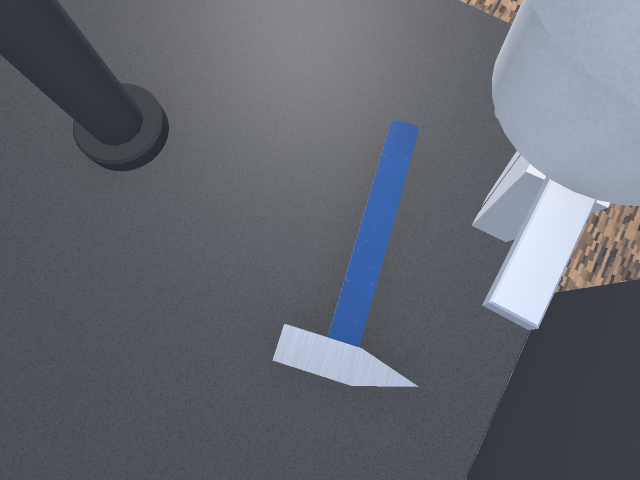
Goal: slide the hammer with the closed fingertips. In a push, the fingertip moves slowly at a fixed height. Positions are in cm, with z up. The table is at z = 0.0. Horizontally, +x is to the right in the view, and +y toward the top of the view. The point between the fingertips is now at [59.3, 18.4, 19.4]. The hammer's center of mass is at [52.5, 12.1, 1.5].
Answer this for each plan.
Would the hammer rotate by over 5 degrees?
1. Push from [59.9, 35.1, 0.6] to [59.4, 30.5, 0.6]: No.
